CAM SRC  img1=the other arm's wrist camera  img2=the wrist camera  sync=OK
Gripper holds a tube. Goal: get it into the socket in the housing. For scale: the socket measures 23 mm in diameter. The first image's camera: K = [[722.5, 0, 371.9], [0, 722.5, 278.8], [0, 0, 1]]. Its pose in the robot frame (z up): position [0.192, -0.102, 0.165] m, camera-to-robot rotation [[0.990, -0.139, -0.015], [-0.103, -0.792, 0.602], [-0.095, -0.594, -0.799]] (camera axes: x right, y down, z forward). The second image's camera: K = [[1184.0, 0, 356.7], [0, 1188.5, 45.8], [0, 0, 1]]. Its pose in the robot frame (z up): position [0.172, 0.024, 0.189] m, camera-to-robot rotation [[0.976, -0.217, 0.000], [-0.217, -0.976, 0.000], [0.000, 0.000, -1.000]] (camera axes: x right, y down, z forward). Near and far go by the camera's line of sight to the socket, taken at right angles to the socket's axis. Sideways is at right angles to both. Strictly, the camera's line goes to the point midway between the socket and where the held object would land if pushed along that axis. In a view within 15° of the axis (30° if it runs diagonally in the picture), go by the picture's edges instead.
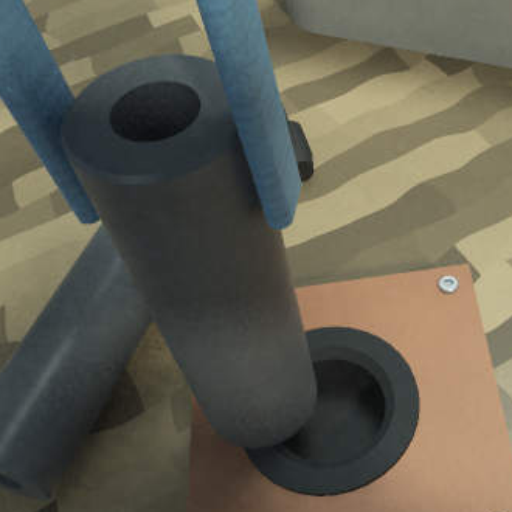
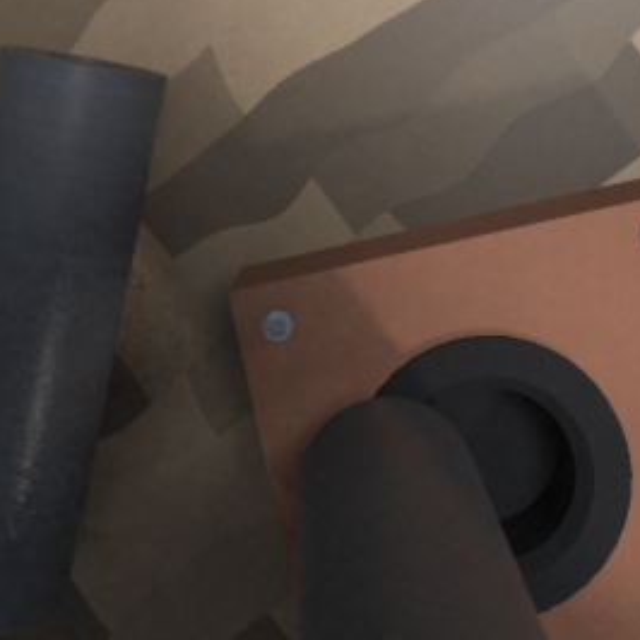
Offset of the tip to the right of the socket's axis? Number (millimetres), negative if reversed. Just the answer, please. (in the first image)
-12

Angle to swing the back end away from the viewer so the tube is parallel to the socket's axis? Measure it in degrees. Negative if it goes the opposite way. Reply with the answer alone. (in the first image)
2

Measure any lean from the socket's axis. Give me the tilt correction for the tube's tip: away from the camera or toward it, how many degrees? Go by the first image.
Toward the camera, 2°

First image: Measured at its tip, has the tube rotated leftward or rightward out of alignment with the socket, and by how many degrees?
Leftward, 2°

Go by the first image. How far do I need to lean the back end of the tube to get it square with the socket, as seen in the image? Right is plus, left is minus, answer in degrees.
-2°

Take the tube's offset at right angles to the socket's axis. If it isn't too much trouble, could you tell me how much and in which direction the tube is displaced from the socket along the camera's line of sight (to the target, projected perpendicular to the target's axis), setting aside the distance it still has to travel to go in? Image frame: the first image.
7 mm away from the camera

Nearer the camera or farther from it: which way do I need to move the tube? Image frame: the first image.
Nearer the camera.
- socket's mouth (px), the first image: x=327, y=403
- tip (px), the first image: x=260, y=394
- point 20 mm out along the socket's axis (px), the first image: x=311, y=352
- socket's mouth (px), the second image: x=490, y=480
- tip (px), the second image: x=387, y=486
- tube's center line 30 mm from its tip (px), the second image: x=409, y=595
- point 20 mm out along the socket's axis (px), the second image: x=510, y=545
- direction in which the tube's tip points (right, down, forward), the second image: [-0.05, 0.00, 1.00]
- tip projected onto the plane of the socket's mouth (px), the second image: x=386, y=479
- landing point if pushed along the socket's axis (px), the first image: x=262, y=399

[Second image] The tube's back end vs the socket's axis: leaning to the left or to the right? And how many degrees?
right, 3°

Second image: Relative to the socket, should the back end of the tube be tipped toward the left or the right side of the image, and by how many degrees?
Toward the left side, 3 degrees
